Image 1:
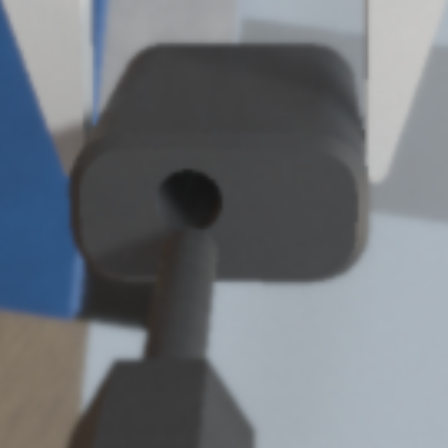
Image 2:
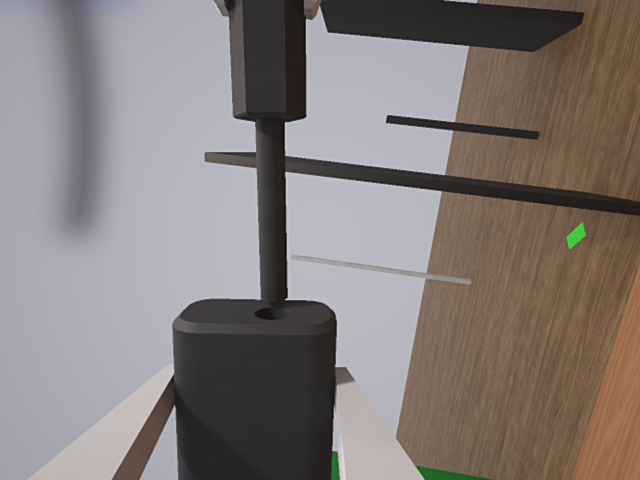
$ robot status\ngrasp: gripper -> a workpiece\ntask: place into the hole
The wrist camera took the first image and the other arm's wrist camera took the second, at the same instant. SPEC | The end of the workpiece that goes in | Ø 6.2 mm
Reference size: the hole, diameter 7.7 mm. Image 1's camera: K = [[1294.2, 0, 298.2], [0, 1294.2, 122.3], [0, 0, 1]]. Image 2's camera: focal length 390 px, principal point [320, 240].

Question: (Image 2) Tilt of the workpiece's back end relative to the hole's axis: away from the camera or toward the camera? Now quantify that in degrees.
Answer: 0.5° toward
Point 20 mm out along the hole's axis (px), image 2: [273, 221]
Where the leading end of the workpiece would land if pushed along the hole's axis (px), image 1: [191, 247]
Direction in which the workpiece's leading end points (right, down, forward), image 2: [0.00, 0.98, 0.18]
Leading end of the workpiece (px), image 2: [274, 297]
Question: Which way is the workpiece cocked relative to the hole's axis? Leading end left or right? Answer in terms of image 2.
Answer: Right
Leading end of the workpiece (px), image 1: [190, 253]
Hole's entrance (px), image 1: [189, 201]
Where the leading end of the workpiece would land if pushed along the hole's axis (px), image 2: [274, 304]
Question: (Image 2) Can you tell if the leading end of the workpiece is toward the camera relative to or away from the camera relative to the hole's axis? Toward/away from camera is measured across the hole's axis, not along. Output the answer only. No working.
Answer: Away
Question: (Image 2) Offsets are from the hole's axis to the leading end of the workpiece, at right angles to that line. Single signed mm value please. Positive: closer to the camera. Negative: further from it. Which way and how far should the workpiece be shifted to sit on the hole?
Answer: 6
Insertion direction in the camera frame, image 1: [0.01, -0.29, 0.96]
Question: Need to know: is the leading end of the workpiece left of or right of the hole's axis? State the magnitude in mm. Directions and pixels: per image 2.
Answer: 0 mm
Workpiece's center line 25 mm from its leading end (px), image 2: [271, 187]
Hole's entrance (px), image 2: [272, 313]
